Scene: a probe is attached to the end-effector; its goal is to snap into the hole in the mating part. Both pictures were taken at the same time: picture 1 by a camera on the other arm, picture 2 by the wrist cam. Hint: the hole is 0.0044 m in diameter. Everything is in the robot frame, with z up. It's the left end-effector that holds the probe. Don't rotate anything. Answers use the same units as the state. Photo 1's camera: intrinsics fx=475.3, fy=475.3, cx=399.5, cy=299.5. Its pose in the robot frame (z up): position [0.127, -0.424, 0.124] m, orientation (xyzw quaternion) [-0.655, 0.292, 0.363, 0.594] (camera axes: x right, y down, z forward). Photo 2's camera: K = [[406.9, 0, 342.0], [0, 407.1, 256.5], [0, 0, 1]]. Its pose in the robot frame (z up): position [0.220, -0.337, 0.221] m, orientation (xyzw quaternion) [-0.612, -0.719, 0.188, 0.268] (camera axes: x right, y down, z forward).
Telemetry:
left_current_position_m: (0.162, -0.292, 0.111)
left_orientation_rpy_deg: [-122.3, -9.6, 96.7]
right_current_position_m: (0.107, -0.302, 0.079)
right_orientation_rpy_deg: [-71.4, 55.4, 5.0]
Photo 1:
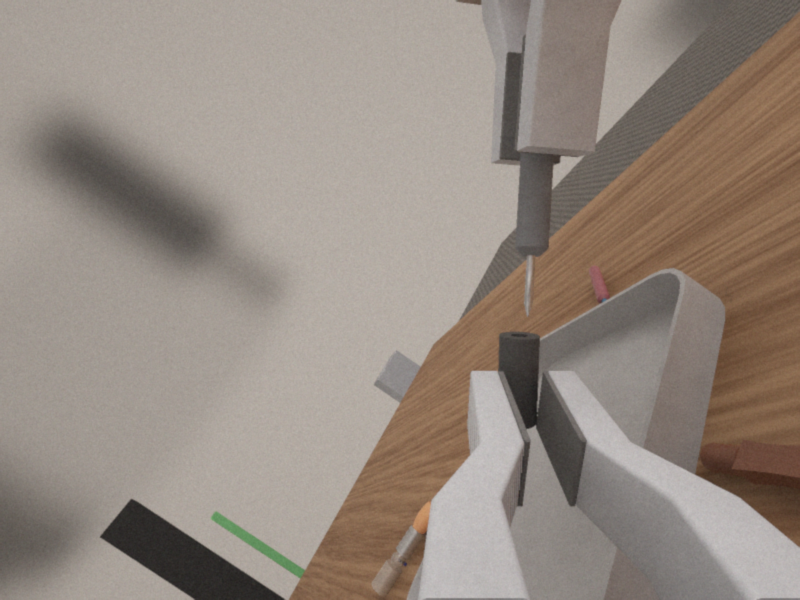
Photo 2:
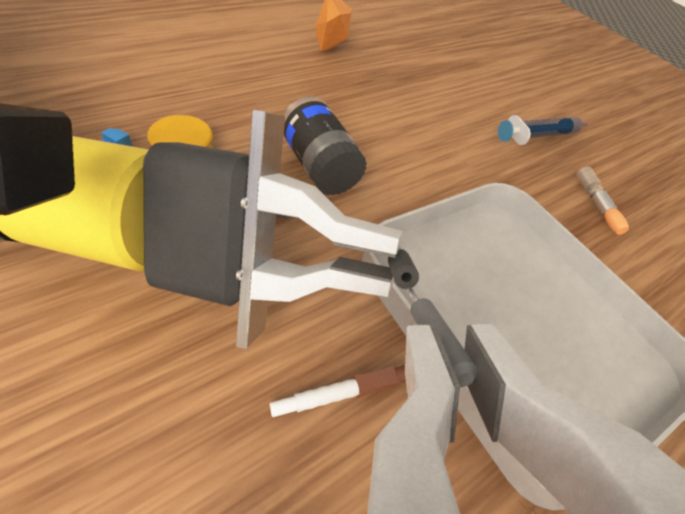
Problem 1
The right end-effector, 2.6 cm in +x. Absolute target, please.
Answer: (0.133, -0.302, 0.079)
